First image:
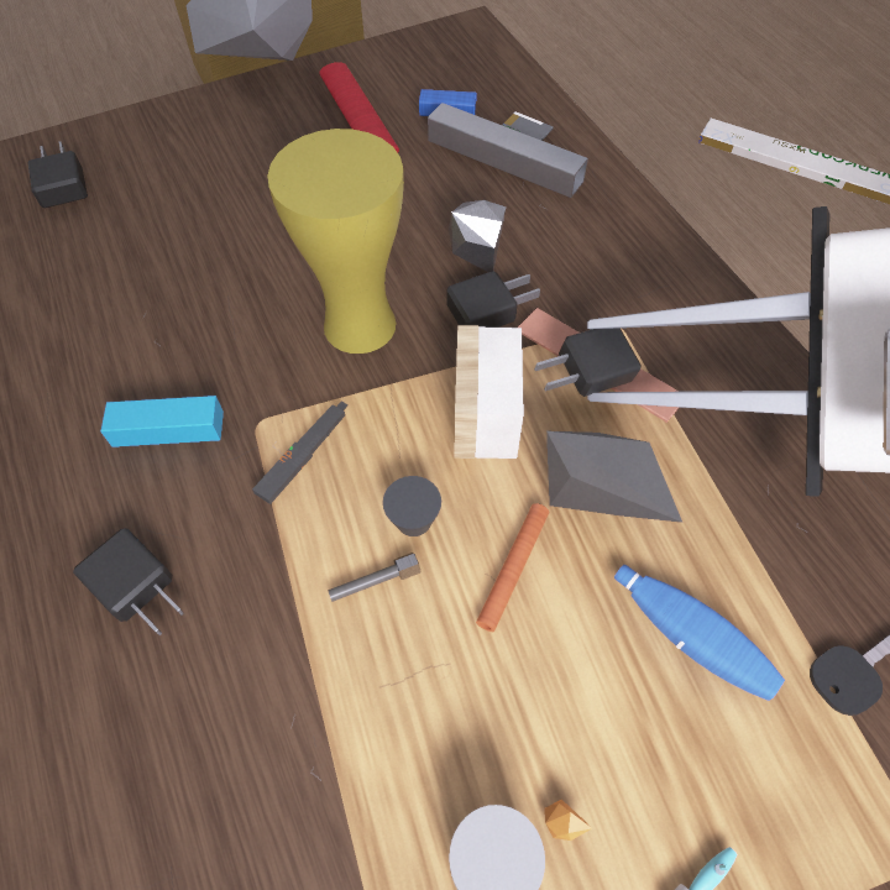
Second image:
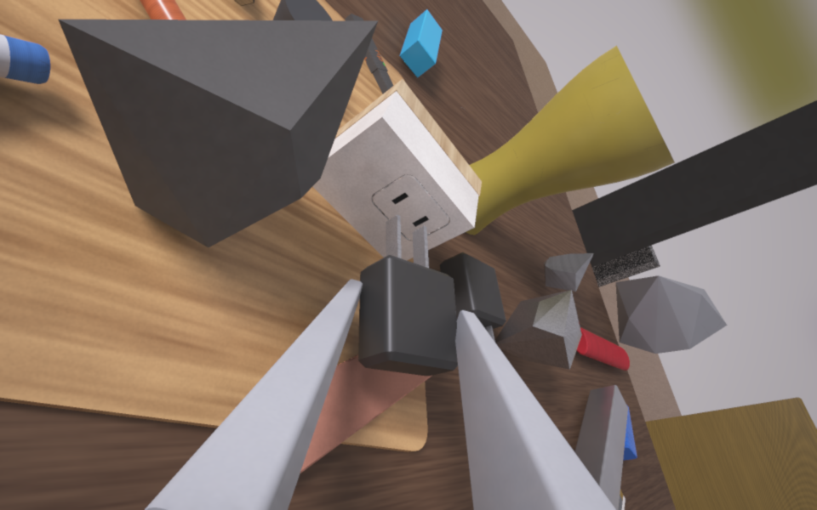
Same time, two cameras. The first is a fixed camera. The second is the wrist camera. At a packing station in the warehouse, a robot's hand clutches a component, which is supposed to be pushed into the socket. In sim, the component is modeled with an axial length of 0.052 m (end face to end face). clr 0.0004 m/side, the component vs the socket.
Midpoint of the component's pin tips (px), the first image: [540, 377]
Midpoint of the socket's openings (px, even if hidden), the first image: [519, 377]
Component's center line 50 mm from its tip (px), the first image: [622, 352]
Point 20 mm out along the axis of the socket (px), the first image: [557, 378]
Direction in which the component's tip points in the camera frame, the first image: [-0.92, 0.29, -0.27]
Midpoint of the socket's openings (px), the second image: [410, 210]
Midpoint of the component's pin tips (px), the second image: [406, 223]
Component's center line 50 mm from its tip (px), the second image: [410, 361]
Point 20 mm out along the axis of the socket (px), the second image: [399, 243]
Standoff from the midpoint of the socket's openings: 11 mm
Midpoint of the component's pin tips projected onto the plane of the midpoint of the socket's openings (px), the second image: [412, 206]
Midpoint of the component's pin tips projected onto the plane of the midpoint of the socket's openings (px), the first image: [519, 376]
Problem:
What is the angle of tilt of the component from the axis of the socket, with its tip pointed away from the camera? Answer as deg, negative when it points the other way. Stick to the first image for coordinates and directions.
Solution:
-19
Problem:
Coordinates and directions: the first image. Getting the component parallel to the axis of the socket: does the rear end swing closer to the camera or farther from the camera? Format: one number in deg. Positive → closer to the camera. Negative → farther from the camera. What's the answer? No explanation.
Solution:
19
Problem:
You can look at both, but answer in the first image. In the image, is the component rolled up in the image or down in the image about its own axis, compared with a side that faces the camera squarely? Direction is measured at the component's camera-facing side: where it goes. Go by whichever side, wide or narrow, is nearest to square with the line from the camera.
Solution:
Up
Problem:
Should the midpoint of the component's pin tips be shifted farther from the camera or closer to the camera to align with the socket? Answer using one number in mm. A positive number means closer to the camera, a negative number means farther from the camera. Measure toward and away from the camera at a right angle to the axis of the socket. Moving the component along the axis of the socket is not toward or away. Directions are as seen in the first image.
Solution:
-2
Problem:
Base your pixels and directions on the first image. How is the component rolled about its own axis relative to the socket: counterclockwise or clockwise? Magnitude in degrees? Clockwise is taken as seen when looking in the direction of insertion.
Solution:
Counterclockwise, 7°
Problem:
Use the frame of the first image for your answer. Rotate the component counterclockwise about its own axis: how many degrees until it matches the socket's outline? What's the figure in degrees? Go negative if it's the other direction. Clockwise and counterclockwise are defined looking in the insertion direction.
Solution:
-7
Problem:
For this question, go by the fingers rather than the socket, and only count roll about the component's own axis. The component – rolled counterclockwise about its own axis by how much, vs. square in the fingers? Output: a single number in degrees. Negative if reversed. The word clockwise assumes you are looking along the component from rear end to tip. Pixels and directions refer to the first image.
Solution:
-31
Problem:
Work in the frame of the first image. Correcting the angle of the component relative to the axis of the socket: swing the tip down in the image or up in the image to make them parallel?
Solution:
Up
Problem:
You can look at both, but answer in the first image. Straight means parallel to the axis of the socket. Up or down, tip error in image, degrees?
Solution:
Down 17°
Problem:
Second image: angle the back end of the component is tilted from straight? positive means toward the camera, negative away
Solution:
-19°
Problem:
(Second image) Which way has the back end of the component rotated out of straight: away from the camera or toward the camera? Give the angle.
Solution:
Away from the camera, 19°
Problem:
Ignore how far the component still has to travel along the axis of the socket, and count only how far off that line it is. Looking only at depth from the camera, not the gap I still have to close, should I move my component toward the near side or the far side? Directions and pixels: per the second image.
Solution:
Toward the far side.
